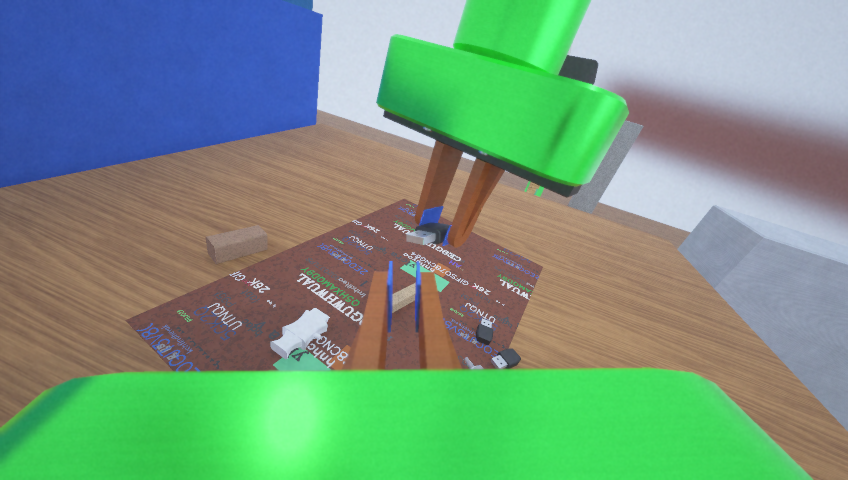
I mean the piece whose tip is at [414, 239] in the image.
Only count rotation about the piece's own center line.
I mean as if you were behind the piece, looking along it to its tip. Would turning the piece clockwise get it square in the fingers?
No
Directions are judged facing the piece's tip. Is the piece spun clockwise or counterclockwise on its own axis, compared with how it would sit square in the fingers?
Counterclockwise
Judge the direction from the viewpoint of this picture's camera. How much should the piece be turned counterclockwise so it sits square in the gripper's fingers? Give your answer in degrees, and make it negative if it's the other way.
-19
